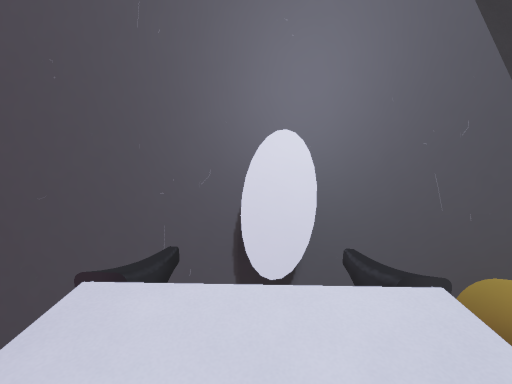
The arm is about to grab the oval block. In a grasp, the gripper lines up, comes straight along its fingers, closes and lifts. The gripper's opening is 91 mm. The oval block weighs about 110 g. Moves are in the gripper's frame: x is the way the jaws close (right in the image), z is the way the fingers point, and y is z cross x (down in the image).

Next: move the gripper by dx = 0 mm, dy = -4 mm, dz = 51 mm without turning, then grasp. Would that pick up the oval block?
Yes

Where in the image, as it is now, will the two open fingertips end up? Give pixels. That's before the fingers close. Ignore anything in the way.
(199, 218) and (321, 219)

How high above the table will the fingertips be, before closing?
6 mm
